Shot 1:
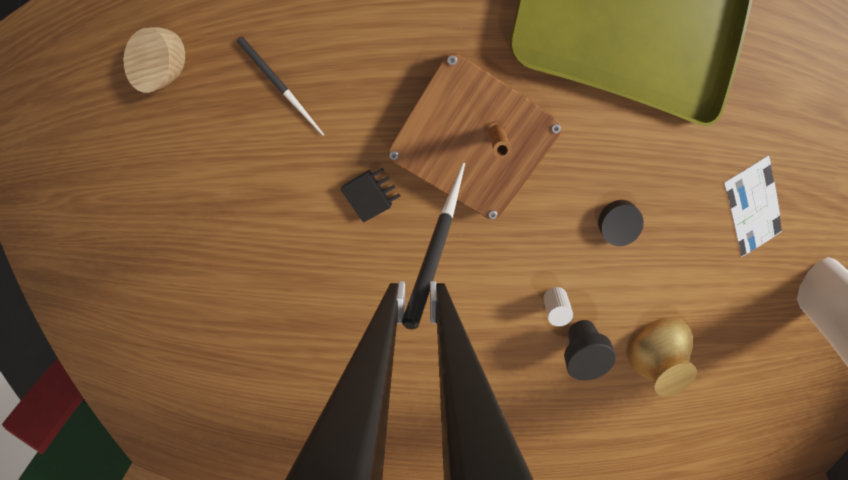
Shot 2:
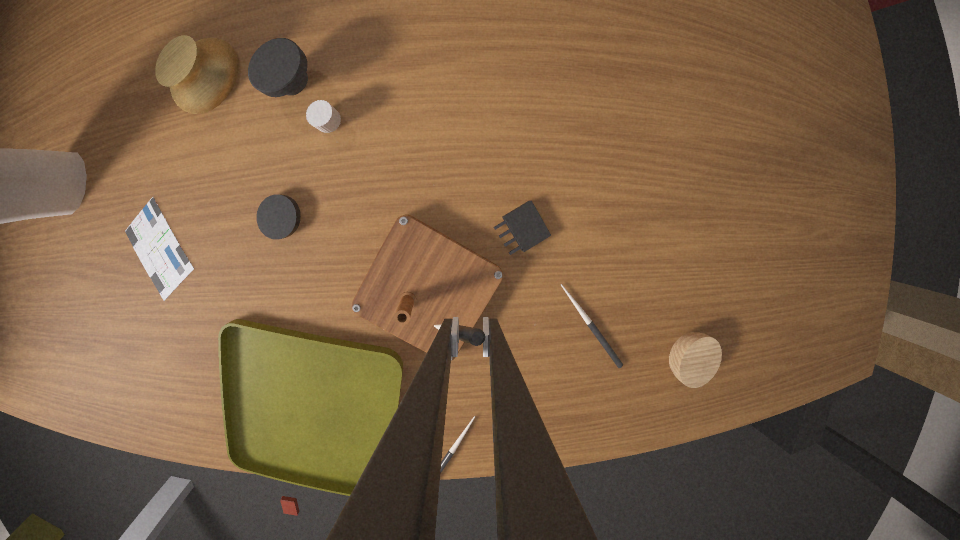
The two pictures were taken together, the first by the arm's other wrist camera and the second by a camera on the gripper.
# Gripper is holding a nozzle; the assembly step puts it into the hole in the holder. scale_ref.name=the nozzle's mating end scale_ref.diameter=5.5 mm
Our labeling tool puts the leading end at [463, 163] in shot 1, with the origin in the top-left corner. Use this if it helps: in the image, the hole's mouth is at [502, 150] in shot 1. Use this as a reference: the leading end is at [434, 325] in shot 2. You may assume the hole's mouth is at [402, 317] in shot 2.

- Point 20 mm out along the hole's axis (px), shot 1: [505, 160]
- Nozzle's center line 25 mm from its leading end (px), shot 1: [454, 191]
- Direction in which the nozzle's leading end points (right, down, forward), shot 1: [0.25, -0.66, 0.71]
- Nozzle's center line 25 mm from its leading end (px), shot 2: [441, 327]
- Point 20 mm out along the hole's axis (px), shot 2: [399, 326]
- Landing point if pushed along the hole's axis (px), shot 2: [434, 314]
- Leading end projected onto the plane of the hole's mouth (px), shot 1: [464, 151]
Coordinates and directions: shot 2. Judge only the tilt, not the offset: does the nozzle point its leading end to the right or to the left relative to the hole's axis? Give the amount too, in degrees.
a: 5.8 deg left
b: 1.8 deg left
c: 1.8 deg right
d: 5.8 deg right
a
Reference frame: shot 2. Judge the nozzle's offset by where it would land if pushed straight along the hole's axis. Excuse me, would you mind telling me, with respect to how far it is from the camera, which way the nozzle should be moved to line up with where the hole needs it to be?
Farther from the camera
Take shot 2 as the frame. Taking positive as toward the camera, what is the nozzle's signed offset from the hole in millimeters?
+6 mm
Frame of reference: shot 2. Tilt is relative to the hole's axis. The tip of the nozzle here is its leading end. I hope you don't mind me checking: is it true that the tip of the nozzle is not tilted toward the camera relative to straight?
Yes
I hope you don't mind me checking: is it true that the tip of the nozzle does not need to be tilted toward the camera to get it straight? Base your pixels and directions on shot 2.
No
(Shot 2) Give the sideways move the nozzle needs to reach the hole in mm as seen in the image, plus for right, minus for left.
-21 mm
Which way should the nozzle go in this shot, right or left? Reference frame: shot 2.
It should go left.
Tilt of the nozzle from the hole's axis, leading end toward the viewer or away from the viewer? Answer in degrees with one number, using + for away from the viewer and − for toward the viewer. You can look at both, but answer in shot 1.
-12.9
